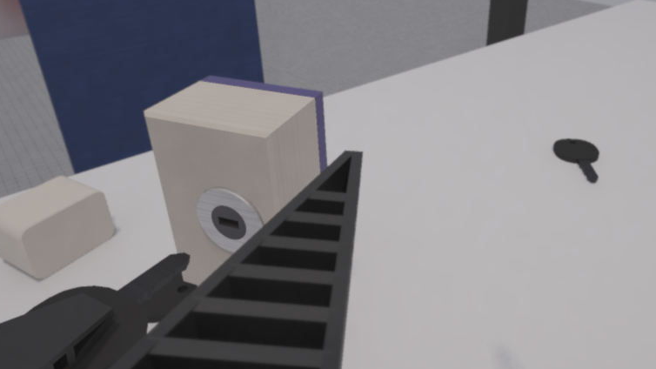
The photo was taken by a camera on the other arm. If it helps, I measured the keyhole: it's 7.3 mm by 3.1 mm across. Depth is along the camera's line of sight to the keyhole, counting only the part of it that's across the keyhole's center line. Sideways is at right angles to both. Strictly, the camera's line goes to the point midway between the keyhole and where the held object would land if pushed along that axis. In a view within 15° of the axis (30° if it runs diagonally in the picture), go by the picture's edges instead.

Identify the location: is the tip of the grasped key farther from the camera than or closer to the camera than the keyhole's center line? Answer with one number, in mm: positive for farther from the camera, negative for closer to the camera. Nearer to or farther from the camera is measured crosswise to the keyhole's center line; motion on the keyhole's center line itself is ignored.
-1.2
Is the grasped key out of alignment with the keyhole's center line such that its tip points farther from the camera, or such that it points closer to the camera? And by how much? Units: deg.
farther, 6°
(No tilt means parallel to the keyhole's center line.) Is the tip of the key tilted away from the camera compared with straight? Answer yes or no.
yes
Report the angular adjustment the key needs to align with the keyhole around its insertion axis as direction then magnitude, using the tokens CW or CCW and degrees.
CCW 13
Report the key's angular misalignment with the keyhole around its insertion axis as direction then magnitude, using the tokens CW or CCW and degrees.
CW 13
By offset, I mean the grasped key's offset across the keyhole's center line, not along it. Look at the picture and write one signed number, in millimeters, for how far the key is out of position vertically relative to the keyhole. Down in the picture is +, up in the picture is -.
-1.1 mm
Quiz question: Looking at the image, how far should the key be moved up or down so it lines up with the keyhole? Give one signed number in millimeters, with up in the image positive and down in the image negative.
-1.1 mm
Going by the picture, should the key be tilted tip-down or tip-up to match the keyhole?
tip-up
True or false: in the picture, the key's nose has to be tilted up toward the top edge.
True
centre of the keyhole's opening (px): x=228, y=222
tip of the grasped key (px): x=187, y=257
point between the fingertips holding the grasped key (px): x=100, y=316
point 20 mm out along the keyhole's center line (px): x=185, y=263
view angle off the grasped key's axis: 51°
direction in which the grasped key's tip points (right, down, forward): [0.35, -0.29, 0.89]
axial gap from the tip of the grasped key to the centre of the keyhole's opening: 19.1 mm
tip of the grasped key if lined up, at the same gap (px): x=187, y=261
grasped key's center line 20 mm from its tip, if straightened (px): x=132, y=308
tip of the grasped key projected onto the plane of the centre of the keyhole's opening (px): x=228, y=218
